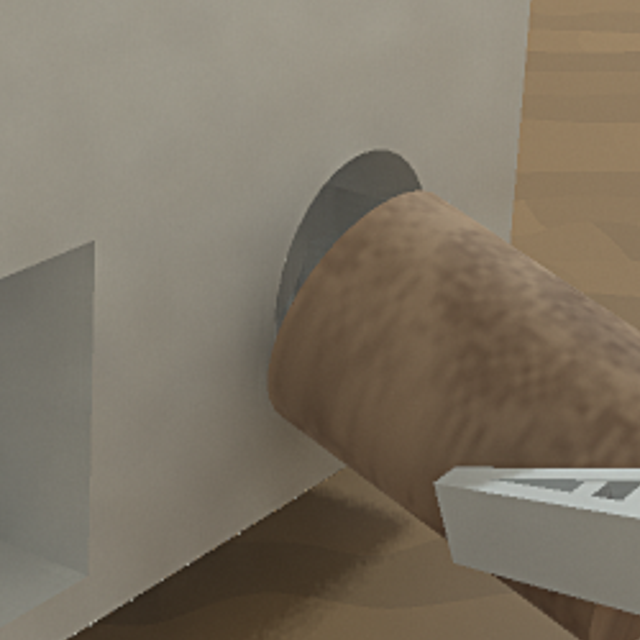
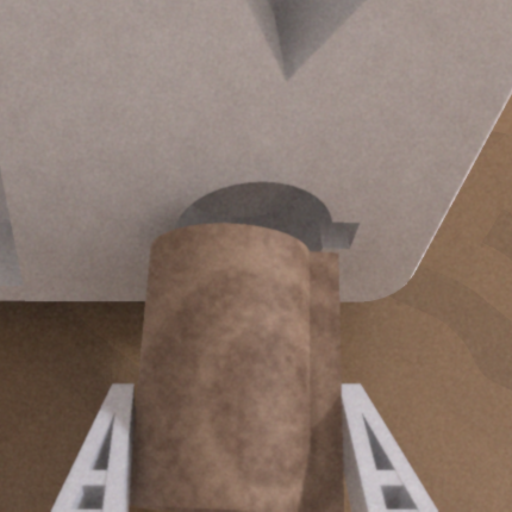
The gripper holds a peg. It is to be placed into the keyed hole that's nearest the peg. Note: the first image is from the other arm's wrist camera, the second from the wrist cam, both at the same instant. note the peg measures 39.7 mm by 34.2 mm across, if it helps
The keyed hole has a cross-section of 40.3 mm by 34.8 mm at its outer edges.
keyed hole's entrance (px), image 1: [354, 279]
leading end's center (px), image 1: [362, 307]
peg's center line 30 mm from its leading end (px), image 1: [543, 435]
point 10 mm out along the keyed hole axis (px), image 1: [419, 299]
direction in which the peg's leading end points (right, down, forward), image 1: [-0.77, -0.50, 0.40]
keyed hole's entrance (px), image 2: [252, 234]
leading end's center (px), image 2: [229, 254]
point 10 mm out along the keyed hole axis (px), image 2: [257, 272]
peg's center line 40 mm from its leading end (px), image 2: [221, 448]
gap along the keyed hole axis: 5.0 mm
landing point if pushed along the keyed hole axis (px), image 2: [227, 236]
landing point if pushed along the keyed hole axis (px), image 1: [330, 297]
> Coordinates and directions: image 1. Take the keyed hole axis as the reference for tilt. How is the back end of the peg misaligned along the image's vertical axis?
Tilted down
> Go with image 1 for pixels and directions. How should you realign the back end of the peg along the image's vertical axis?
Tilt it up
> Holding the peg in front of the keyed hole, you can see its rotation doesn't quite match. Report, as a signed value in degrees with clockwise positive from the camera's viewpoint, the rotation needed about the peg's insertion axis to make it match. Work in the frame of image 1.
+4 degrees
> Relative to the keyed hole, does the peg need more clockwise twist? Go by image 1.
Yes.
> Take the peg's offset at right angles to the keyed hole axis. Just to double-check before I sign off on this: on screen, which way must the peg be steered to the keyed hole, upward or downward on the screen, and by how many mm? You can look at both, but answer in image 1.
Upward, 3.0 mm
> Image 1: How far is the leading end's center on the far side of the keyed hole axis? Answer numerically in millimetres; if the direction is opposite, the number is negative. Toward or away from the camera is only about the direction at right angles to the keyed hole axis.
-4.5
